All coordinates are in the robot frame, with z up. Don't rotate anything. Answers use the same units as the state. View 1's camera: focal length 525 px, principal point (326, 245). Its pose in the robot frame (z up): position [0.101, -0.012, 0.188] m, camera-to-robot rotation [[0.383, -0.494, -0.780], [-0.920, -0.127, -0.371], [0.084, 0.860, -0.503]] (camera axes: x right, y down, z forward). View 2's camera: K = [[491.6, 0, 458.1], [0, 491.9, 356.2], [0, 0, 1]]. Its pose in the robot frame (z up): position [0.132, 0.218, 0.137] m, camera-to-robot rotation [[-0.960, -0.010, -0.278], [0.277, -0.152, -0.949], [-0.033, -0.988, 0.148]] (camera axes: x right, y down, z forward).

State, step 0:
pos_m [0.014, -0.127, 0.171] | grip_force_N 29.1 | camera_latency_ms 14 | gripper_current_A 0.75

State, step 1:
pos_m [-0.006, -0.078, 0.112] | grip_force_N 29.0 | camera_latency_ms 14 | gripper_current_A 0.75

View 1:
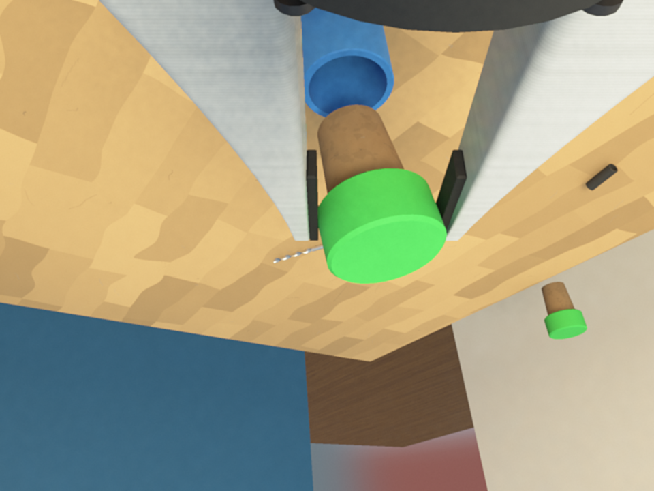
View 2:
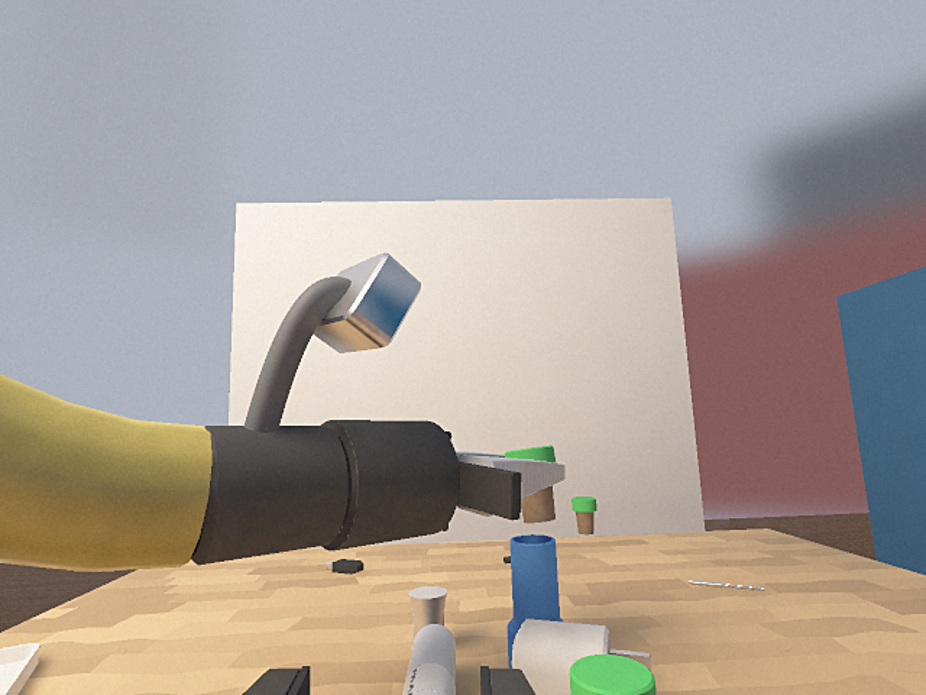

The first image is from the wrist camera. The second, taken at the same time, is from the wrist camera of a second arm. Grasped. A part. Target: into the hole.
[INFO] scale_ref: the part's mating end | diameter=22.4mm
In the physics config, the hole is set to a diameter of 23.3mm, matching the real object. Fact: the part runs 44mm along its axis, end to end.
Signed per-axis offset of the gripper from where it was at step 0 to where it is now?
[-0.020, 0.049, -0.059]
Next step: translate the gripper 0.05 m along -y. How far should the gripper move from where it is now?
[0.000, -0.050, 0.000]
